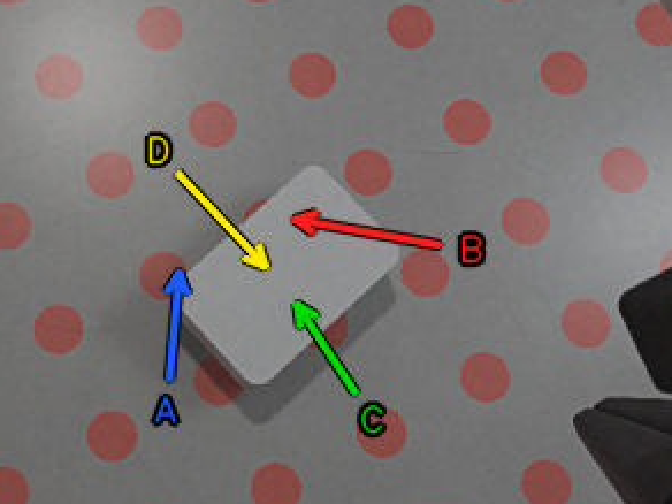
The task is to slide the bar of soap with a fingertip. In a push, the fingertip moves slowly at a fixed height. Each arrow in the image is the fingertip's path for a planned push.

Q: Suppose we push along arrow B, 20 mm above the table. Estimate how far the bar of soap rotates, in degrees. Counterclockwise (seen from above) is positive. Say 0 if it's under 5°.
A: 26
